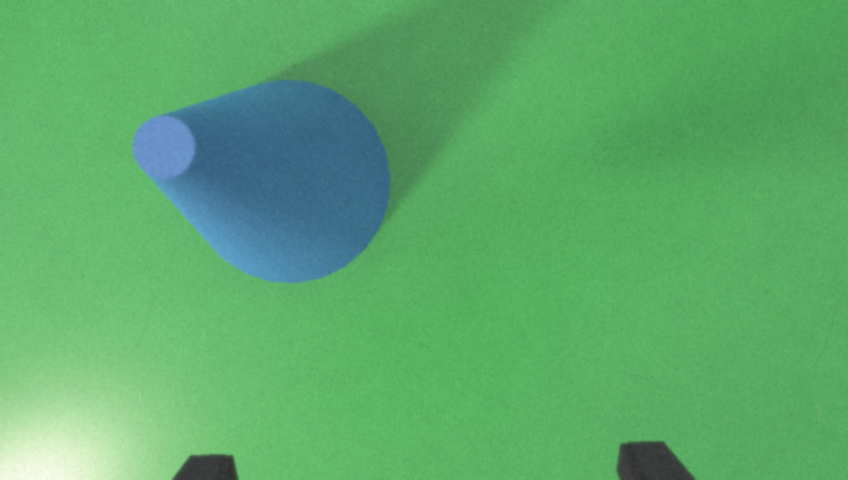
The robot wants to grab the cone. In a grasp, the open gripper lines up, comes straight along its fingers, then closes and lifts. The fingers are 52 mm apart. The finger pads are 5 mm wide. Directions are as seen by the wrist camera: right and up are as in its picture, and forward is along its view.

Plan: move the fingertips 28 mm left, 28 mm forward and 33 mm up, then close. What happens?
It slips out as the fingers close.

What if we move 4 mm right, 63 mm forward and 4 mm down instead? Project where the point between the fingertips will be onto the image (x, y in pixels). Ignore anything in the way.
(443, 385)

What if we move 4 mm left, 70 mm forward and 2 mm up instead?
(408, 355)

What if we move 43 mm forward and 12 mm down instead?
(424, 448)

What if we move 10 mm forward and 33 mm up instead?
(427, 220)

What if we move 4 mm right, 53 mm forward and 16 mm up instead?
(443, 306)

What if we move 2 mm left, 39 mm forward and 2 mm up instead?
(415, 382)
